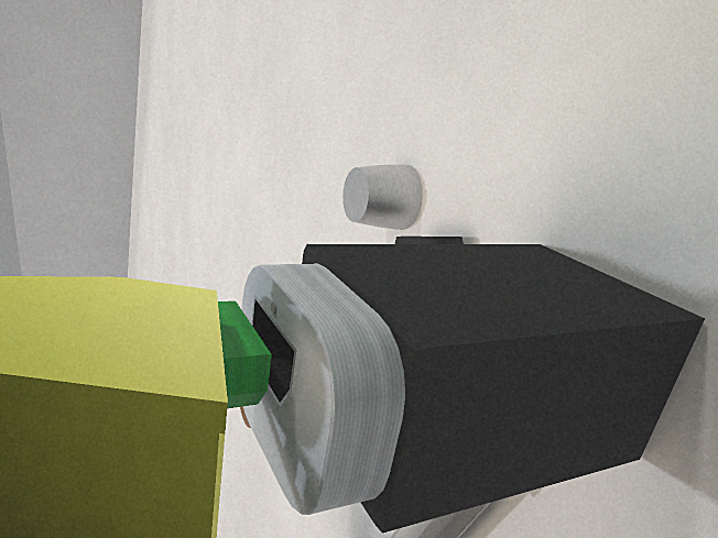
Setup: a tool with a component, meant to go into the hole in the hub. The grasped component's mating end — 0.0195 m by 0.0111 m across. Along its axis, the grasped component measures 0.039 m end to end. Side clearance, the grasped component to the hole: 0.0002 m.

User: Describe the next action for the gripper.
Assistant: It's lined up and straight, so slide it straight in.
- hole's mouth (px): (269, 352)
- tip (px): (250, 354)
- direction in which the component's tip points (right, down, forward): [0.89, -0.05, 0.46]
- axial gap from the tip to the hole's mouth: 0.0036 m
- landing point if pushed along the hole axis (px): (269, 352)
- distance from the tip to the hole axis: 0.0000 m
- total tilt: 0°
